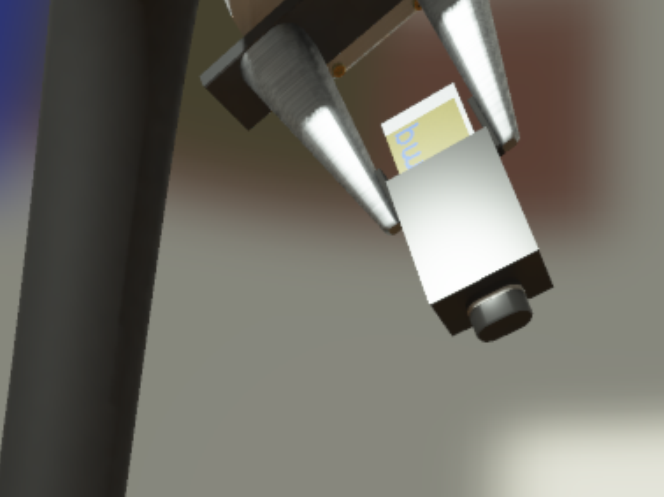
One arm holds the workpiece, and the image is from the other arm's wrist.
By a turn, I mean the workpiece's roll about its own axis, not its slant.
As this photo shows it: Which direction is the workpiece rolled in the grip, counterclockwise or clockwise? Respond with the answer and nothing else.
Clockwise

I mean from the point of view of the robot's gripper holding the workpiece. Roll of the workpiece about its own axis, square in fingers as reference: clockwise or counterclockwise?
Counterclockwise
